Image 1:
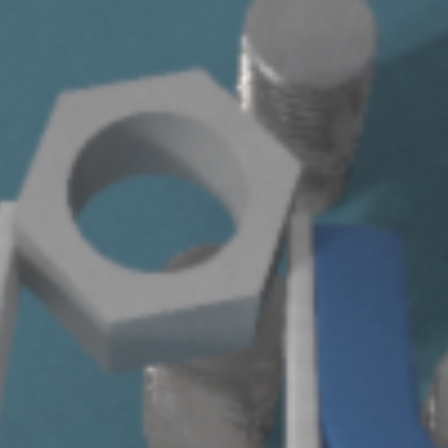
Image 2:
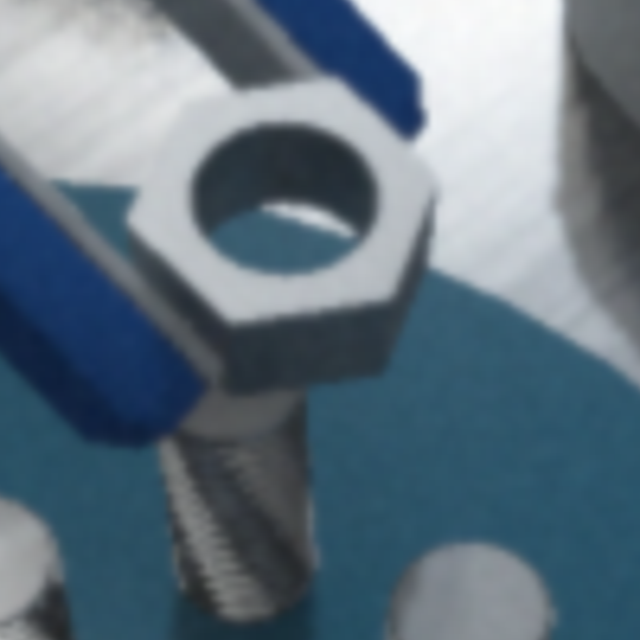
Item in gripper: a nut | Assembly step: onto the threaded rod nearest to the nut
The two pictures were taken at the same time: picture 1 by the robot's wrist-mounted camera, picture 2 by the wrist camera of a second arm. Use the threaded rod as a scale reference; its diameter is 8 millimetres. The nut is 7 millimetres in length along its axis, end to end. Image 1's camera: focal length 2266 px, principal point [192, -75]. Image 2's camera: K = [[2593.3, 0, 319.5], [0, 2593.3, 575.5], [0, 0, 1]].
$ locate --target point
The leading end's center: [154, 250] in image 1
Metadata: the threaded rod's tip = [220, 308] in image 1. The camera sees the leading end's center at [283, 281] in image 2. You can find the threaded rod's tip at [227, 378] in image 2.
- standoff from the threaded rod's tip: 4.7 mm
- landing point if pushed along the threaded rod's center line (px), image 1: [153, 285]
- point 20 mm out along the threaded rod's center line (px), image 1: [239, 148]
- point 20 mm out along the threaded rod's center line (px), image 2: [201, 117]
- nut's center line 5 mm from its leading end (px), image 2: [284, 220]
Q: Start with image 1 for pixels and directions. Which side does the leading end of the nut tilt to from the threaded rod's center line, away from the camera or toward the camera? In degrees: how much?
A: toward, 3.0°
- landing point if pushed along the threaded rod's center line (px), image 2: [287, 337]
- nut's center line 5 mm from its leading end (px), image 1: [156, 207]
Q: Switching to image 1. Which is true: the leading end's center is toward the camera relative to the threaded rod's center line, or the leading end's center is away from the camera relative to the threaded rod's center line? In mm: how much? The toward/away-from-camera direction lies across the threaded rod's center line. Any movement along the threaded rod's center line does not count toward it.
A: away, 1.0 mm
